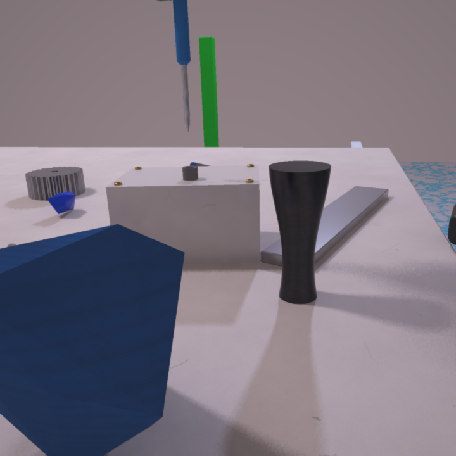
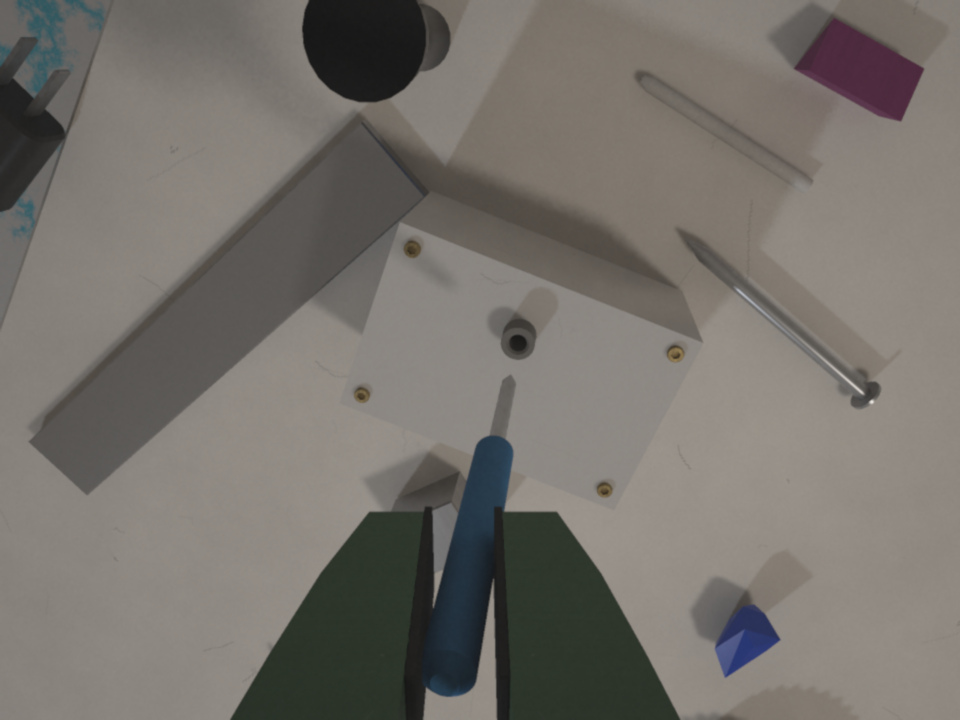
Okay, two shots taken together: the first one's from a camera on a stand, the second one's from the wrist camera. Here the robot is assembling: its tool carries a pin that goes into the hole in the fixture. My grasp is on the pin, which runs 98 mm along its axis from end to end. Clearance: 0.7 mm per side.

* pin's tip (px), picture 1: (188, 131)
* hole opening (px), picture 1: (190, 167)
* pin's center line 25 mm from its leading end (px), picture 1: (185, 86)
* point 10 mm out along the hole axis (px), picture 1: (188, 150)
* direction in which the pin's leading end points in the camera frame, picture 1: [0.03, 0.95, 0.30]
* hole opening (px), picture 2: (517, 343)
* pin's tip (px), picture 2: (510, 375)
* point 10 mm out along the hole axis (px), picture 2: (514, 358)
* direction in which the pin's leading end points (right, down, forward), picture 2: [0.12, -0.37, 0.92]
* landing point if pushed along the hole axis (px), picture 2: (517, 345)
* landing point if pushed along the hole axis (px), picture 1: (190, 166)
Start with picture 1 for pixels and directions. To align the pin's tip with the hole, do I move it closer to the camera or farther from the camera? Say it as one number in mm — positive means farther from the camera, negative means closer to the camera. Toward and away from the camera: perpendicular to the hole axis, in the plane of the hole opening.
-0.4
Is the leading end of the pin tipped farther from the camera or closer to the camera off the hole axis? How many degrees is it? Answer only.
0.0°
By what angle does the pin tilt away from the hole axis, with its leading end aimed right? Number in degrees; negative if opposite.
0.0
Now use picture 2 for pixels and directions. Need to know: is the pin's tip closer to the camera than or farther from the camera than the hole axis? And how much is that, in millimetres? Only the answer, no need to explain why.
0.4 mm farther
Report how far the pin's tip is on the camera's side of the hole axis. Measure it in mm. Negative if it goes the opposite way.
-0.4
